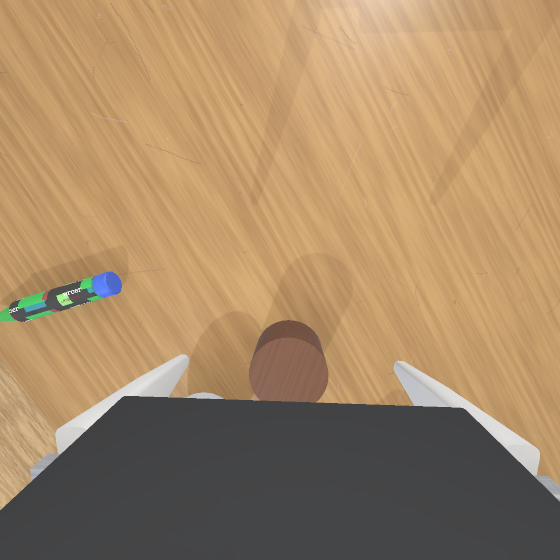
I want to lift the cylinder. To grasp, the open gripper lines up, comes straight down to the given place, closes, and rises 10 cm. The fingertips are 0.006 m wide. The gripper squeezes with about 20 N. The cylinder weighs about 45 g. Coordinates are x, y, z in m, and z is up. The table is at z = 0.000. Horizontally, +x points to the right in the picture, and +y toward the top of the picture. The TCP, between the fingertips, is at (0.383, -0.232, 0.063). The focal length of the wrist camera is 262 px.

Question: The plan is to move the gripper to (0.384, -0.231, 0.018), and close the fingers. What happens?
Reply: It slips out as the fingers close.

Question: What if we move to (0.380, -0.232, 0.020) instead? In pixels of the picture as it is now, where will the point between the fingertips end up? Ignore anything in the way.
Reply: (285, 334)

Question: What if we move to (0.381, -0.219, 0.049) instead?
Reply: (286, 331)

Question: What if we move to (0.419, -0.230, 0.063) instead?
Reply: (358, 360)

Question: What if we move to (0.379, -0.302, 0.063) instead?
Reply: (281, 478)

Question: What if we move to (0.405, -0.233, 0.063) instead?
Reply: (329, 366)

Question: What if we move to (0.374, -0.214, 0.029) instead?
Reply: (276, 313)
